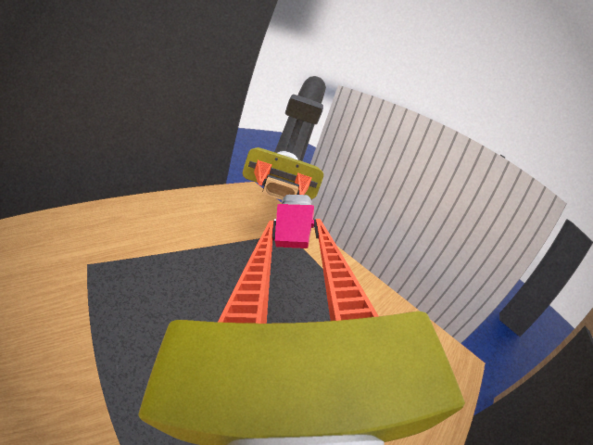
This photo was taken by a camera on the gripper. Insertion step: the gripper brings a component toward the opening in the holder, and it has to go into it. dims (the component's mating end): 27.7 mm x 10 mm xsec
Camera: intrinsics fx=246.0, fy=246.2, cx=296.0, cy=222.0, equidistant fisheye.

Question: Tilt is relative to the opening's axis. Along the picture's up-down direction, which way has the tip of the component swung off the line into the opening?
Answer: Upward
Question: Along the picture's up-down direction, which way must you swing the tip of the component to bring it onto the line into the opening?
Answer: Downward
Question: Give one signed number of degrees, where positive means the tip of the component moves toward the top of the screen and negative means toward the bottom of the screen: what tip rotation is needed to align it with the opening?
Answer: -31
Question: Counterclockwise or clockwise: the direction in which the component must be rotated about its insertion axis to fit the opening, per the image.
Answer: clockwise
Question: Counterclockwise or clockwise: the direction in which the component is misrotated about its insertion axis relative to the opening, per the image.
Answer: counterclockwise
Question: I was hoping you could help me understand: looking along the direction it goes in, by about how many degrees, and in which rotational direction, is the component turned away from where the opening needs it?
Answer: 20° counterclockwise
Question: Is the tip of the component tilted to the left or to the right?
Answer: The tip is tilted to the right.
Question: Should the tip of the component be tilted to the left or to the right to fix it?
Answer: The tip should be tilted to the left.
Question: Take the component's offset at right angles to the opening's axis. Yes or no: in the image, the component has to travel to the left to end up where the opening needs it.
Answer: Yes
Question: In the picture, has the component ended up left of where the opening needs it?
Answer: No
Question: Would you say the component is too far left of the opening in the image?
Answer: No
